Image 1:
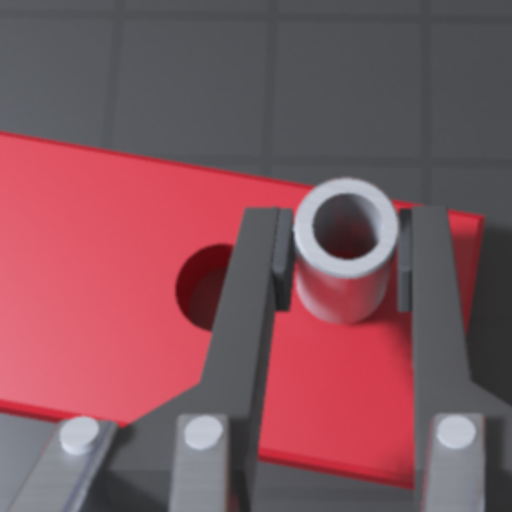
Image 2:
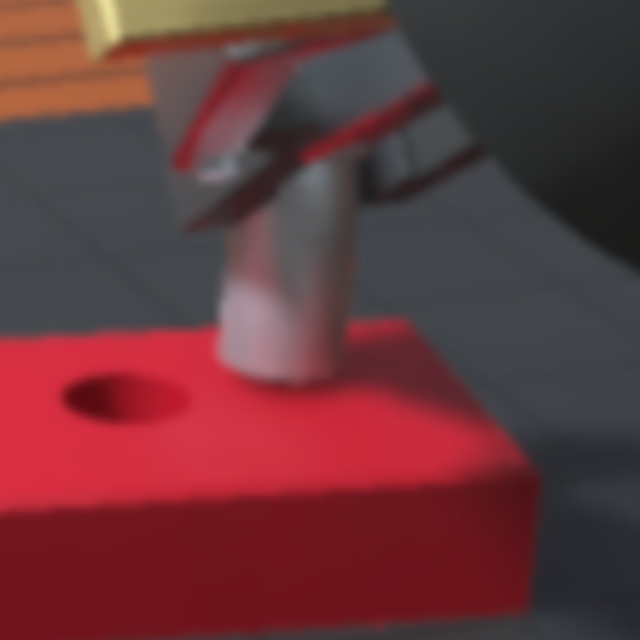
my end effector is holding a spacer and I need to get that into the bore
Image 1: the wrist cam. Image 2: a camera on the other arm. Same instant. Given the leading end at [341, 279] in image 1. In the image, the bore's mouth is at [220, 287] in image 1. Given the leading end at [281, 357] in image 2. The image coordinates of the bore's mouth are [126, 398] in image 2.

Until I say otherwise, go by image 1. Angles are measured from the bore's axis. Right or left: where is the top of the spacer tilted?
right

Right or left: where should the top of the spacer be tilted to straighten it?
left

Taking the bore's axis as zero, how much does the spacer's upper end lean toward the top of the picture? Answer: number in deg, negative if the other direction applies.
1

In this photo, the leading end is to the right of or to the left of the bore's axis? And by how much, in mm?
Right, 21.5 mm

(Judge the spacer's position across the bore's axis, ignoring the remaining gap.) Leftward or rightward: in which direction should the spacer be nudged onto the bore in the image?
Leftward
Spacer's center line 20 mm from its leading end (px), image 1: [345, 247]
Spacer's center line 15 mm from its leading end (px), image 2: [291, 242]
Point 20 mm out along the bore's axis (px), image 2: [130, 244]
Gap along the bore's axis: 2.3 mm
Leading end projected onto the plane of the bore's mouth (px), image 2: [280, 374]
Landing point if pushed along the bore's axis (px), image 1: [341, 283]
